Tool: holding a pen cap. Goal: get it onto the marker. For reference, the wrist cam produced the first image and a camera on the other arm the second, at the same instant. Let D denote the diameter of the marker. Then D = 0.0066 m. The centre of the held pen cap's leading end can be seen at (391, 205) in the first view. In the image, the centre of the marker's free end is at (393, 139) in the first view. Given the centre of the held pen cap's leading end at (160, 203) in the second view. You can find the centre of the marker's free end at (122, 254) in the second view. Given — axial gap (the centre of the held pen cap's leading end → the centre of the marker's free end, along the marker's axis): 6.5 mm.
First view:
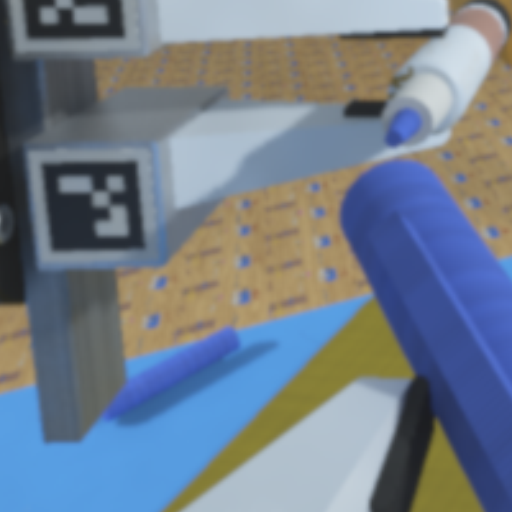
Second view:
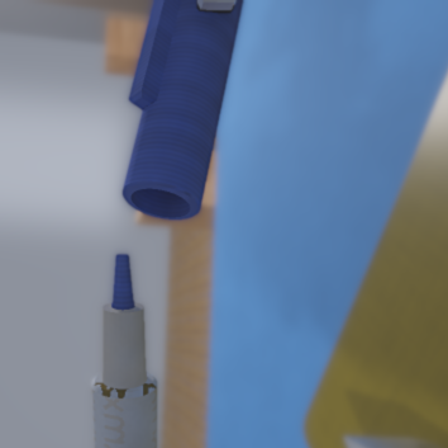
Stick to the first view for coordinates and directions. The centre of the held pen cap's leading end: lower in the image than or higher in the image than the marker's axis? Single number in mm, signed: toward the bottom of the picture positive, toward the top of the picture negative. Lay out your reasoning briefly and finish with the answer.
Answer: Leading end at (391, 205), marker at (393, 139)
Gap along the axis ≈ 6.5 mm
Pushed straight on, it lands at (404, 185)
Its miss has a component of 45.5 px toward the bottom of the picture
Scale that way ≈ 9.0 px/mm
Offset = 45.5 / 9.0 = 5.1 mm
Final answer: 5.1

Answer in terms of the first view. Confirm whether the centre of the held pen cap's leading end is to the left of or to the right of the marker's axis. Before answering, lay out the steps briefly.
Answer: Leading end at (391, 205), marker at (393, 139)
Gap along the axis ≈ 6.5 mm
Pushed straight on, it lands at (404, 185)
Its miss has a component of 9.4 px to the right
Scale that way ≈ 9.28 px/mm
Offset = 9.4 / 9.28 = 1.0 mm
Final answer: Right

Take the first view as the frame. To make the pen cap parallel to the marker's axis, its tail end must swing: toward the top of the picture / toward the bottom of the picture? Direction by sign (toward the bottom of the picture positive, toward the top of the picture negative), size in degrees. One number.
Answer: -12

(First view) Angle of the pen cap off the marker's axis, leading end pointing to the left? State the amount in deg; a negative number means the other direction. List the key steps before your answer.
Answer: Leading end at (391, 205)
20 mm back along its center line: (463, 323)
If it were straight, that would be at (336, 291)
The difference has a component of 117.6 px to the right
At about 12.06 px/mm, that's 117.6 / 12.06 = 9.8 mm
Its tail end leans asin(9.8 / 20) = 29° that way, so its leading end points to the left
Final answer: 29

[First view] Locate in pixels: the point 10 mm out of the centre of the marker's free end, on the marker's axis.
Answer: (370, 168)

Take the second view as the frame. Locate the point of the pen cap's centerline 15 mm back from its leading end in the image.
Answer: (183, 104)

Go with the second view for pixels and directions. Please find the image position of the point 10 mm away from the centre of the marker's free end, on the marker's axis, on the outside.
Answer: (121, 176)

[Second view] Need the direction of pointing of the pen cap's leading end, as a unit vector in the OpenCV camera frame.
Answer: [-0.22, 0.95, -0.22]

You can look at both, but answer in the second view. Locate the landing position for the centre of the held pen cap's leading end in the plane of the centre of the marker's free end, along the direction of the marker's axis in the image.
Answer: (160, 252)
